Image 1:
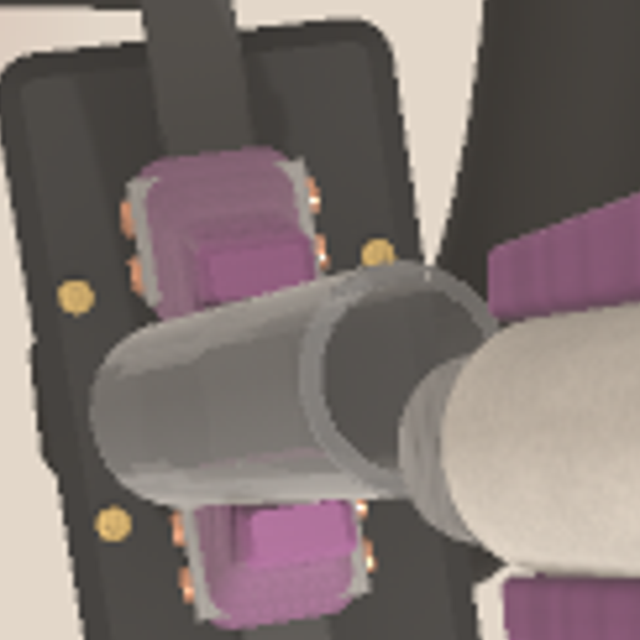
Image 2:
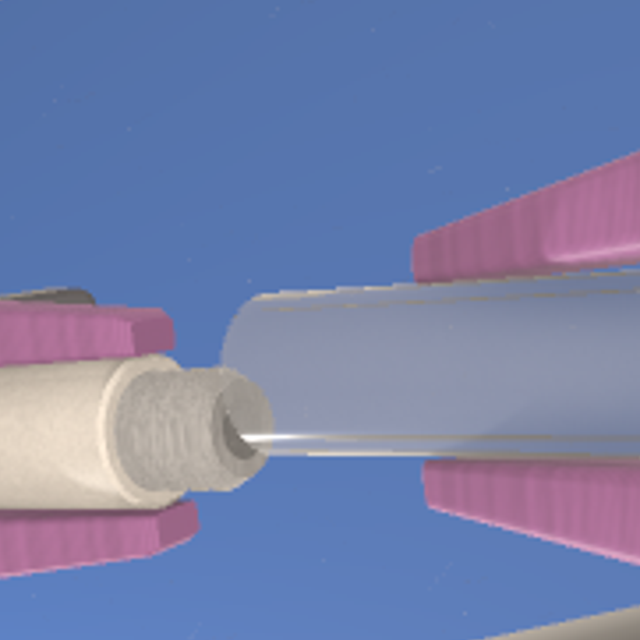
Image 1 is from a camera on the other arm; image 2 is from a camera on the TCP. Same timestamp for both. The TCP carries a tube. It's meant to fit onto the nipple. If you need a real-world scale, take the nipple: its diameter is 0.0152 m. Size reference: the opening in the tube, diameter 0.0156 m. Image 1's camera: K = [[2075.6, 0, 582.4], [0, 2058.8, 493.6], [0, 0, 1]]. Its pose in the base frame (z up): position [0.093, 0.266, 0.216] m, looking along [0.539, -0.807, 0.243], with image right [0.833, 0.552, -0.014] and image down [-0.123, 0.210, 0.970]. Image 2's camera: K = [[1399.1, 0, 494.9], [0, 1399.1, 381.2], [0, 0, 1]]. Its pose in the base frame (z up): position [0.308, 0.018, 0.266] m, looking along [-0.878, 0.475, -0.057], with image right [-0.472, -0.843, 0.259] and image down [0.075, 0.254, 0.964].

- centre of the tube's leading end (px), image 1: [410, 378]
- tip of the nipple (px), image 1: [462, 449]
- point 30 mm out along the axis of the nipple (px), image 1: [303, 457]
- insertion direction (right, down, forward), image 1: [0.54, -0.01, -0.84]
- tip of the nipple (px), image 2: [243, 428]
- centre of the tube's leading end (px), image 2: [272, 373]
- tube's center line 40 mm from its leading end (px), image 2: [569, 366]
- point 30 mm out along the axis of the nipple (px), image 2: [460, 421]
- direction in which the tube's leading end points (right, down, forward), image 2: [-0.86, 0.02, 0.50]
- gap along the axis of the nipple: 3.2 mm
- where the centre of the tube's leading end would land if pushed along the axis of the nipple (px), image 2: [251, 375]
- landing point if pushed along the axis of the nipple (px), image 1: [428, 376]
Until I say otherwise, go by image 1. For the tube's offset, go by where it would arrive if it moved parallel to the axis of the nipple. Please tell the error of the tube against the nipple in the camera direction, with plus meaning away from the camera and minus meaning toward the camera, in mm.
-2.6 mm
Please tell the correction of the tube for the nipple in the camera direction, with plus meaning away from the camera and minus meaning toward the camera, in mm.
+2.6 mm
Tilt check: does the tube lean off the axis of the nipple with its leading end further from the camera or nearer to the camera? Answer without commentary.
nearer
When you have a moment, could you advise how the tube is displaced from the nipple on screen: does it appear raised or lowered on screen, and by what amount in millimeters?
Raised, 6.2 mm
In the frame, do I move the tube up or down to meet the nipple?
down
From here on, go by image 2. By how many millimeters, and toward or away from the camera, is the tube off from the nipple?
2.0 mm away from the camera.
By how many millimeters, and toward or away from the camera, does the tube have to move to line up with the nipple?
2.0 mm toward the camera.
